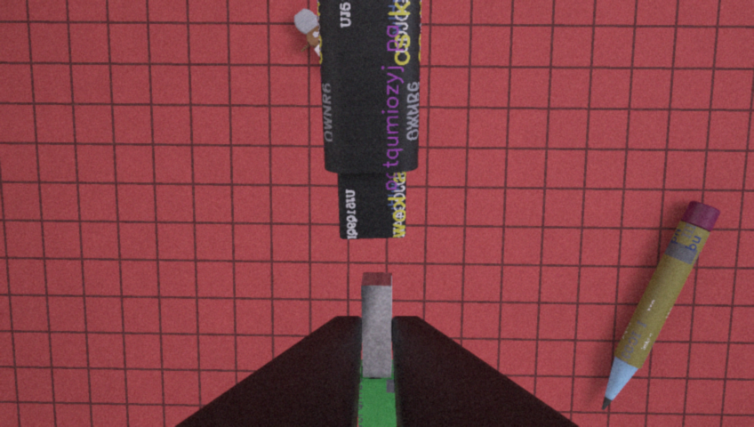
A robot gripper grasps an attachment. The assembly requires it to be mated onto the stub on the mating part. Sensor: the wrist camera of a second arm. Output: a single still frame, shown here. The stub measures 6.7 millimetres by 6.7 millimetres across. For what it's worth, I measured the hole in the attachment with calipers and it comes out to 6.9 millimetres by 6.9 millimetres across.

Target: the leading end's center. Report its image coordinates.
[371, 226]

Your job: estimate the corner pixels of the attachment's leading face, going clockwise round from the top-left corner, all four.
[340, 215], [399, 214], [406, 238], [339, 240]

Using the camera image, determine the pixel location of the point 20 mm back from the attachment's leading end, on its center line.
[370, 139]

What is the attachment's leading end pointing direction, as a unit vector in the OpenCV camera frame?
[0.01, 0.93, 0.36]

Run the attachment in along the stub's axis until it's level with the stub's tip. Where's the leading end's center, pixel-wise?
[371, 272]

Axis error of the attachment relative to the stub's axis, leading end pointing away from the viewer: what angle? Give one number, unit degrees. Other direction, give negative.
1.4

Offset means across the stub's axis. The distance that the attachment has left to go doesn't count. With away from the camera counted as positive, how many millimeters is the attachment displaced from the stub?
3.4 mm

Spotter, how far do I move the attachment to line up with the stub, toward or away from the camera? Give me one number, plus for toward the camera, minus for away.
+3.4 mm

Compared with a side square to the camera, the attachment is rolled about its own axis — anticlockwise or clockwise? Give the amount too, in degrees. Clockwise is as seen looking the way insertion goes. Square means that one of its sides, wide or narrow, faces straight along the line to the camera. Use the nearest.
anticlockwise, 2.3°

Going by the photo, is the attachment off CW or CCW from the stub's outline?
It's off 5.8° CCW.
